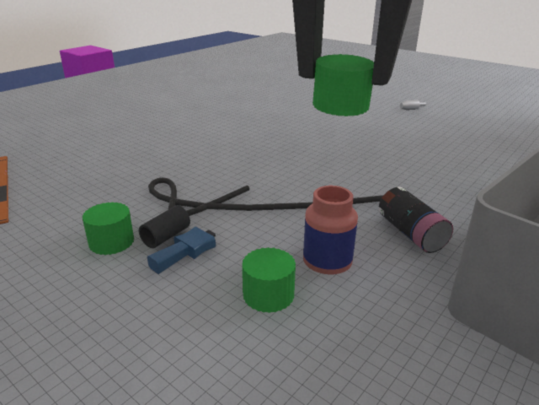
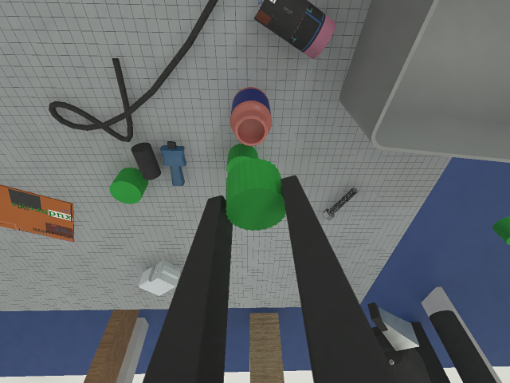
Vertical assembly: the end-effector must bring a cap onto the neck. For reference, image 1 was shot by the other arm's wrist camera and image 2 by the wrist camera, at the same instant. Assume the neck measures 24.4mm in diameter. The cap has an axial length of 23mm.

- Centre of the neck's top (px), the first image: [333, 194]
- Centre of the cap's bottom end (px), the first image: [340, 105]
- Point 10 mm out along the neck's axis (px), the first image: [334, 179]
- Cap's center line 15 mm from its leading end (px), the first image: [343, 78]
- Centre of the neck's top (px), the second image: [251, 131]
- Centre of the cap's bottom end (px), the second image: [253, 180]
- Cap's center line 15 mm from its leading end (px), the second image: [255, 199]
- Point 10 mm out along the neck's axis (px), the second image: [251, 138]
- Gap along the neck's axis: 57 mm
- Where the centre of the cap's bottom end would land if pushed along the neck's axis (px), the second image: [252, 133]
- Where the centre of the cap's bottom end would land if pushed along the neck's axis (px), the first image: [332, 195]
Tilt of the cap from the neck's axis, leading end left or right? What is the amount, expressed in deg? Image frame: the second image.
3° left
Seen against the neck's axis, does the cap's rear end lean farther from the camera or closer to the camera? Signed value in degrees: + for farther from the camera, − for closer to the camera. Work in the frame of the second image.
2
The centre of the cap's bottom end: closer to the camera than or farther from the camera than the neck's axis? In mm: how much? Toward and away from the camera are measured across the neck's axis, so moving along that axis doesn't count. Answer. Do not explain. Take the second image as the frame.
2 mm farther
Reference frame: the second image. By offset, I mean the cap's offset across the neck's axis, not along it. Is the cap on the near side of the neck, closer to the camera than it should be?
No
